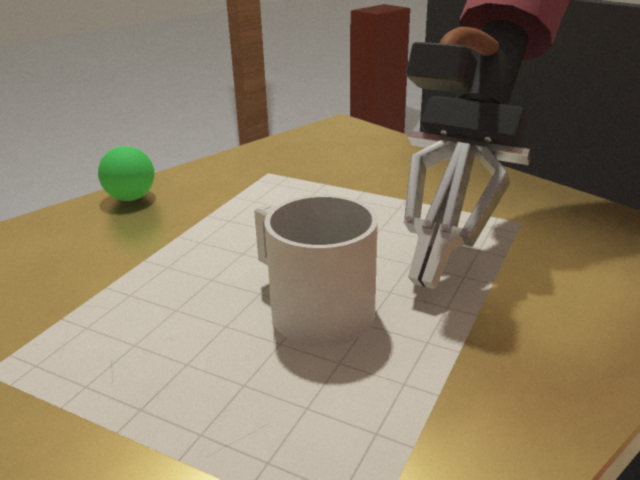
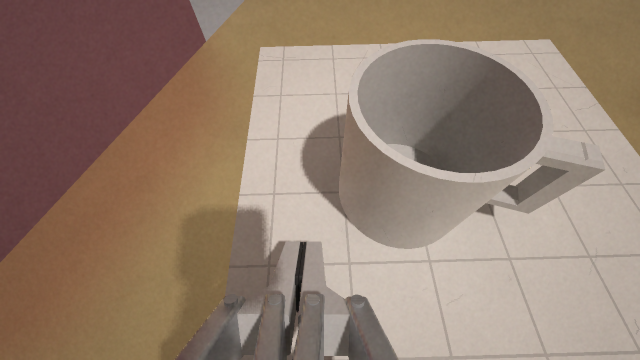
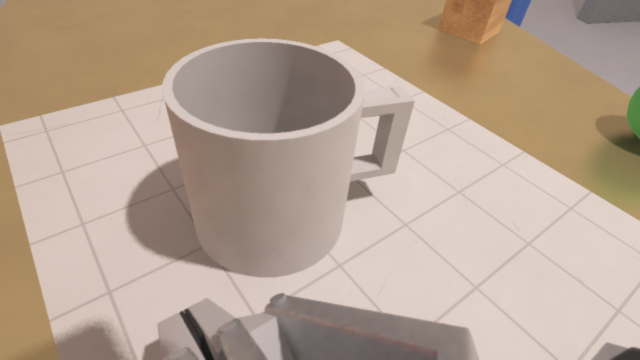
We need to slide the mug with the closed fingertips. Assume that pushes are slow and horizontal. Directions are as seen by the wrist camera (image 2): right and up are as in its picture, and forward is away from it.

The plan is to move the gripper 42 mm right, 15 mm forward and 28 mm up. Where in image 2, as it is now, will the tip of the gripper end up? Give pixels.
(379, 200)

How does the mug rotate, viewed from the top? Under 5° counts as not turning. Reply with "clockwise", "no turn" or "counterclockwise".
no turn
